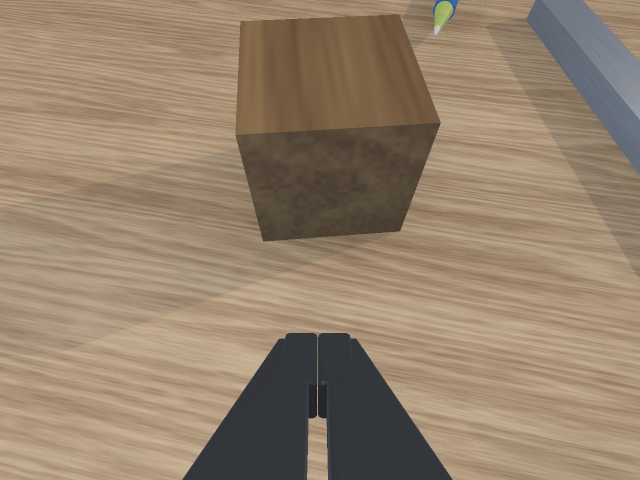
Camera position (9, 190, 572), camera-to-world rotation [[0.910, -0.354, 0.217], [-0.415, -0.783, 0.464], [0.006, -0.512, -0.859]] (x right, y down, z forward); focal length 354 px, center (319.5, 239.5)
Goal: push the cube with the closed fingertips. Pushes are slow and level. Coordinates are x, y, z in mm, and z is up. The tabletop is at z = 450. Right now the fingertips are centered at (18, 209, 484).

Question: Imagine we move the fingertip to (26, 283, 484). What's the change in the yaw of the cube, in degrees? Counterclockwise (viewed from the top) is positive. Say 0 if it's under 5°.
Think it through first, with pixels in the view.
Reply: The push goes from (317, 348) to (252, 141).
In the view, it goes mostly up.
The center of mass is at (326, 135). Projected to the push's height, it's at (327, 122).
The push's line passes left of the center of mass.
Pushing up, left of the center of mass, turns it clockwise.
Answer: -26

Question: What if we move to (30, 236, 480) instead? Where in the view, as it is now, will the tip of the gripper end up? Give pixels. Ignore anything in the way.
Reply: (318, 250)

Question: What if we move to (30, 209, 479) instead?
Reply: (360, 333)

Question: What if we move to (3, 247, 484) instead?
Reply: (217, 249)

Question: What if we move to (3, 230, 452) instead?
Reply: (253, 332)

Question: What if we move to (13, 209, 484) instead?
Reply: (301, 356)

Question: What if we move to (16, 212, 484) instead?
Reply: (306, 341)
